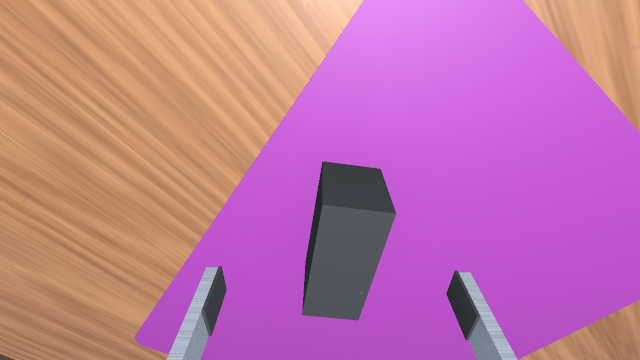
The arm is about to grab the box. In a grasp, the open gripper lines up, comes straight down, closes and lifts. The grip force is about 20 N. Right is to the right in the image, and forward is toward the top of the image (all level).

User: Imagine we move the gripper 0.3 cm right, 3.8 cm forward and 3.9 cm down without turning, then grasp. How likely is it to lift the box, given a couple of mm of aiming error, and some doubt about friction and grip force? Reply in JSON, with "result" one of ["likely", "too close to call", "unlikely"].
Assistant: {"result": "too close to call"}
